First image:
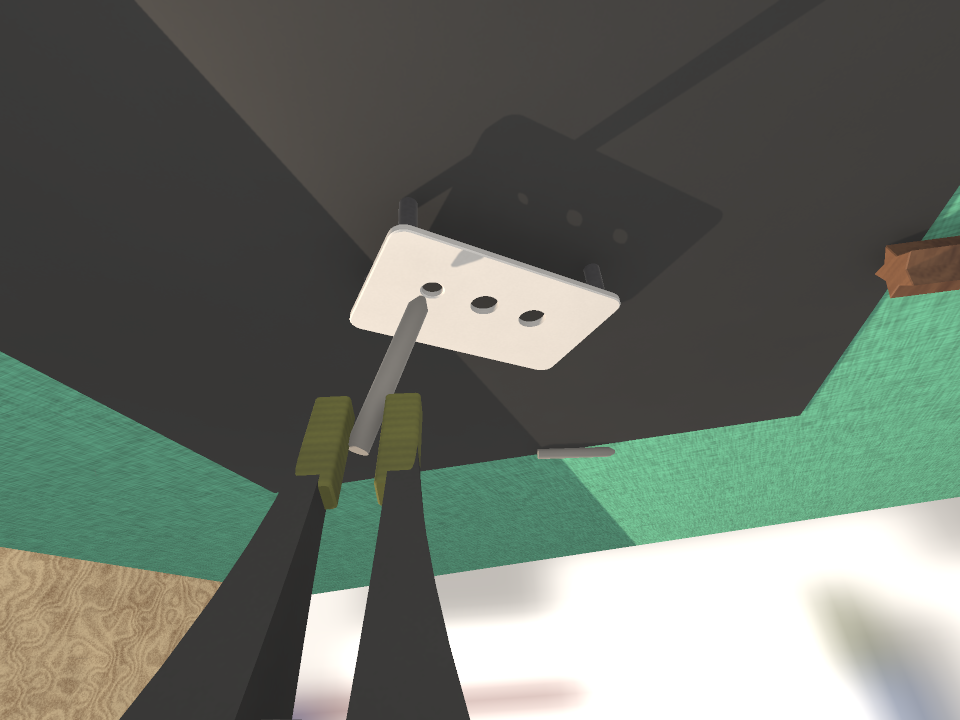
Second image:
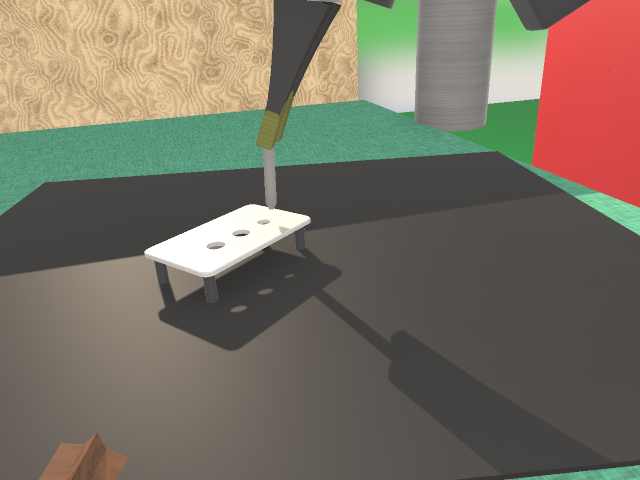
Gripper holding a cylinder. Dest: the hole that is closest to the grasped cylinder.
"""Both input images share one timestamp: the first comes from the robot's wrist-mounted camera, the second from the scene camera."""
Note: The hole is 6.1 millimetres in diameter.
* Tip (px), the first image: (422, 298)
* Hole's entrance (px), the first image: (432, 290)
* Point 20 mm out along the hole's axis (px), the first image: (433, 349)
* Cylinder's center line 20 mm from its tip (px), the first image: (395, 359)
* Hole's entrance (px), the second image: (264, 221)
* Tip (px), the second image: (271, 209)
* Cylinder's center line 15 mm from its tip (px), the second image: (270, 179)
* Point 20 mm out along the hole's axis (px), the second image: (260, 183)
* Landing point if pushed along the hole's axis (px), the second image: (272, 220)
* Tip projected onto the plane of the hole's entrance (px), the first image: (422, 282)
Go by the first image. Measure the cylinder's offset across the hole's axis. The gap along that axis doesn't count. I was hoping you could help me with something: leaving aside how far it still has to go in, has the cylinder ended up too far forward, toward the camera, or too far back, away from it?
forward
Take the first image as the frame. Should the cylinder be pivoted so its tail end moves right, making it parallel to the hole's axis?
Yes
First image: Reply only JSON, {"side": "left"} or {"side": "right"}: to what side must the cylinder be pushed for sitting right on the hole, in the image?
{"side": "right"}
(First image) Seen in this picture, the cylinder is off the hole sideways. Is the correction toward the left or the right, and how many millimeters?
Toward the right, 2.8 mm
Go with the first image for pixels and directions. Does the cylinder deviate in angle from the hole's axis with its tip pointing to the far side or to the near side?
Near side
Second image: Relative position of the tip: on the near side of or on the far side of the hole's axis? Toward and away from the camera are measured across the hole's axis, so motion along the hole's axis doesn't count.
Far side
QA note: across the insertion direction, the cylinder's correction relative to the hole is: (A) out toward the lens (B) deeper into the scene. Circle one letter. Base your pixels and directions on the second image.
A
